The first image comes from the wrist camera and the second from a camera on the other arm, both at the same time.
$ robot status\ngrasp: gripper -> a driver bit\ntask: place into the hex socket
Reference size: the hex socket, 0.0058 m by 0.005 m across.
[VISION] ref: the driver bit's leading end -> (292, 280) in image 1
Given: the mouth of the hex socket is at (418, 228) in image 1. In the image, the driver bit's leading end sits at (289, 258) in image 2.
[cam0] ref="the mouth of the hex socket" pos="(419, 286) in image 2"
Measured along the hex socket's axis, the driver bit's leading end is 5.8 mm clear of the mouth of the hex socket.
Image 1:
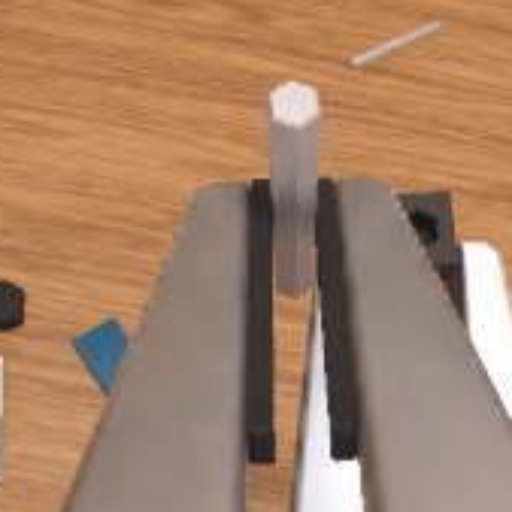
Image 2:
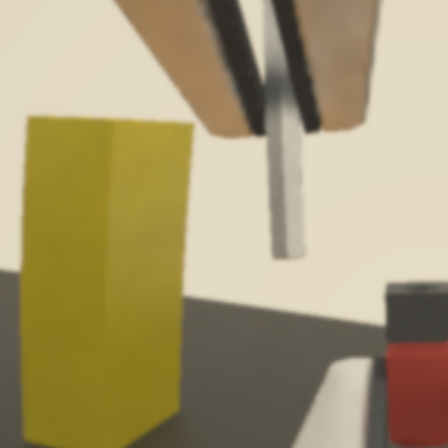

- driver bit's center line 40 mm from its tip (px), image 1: (293, 140)
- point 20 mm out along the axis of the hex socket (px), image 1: (436, 166)
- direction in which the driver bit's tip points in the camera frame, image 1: [-0.02, 0.42, 0.91]
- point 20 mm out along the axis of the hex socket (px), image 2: (415, 151)
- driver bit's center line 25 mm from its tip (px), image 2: (281, 77)
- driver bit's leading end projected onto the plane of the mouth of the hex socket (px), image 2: (291, 300)
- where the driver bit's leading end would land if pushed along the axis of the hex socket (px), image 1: (292, 295)
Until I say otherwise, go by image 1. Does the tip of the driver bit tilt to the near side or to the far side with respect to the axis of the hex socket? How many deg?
0°
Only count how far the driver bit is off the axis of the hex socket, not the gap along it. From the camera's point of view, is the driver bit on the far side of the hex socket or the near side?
The near side
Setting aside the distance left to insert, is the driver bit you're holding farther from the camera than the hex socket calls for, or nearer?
Nearer
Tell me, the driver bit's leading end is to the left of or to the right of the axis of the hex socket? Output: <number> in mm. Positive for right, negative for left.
-15.4
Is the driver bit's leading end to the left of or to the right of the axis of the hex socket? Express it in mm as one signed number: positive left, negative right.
15.4
